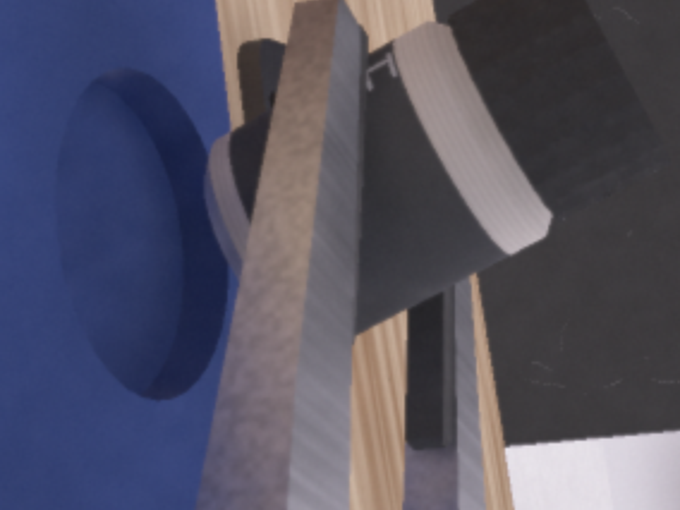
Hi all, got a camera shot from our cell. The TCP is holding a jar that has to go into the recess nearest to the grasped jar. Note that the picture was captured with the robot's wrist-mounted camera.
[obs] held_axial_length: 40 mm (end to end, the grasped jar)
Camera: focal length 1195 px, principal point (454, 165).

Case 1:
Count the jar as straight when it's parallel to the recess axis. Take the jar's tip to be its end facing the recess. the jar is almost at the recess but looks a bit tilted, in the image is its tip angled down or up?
its tip is angled down.
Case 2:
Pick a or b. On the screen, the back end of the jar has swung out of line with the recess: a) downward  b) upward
b
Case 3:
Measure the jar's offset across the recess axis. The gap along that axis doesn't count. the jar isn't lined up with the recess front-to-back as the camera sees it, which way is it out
back, away from the camera
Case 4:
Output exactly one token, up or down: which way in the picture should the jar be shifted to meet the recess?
up
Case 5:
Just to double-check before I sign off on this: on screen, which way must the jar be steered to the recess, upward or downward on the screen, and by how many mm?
Upward, 3 mm
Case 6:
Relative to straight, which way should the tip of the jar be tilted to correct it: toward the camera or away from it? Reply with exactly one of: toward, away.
away
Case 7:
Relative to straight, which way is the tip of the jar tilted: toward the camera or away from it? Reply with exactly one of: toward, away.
toward
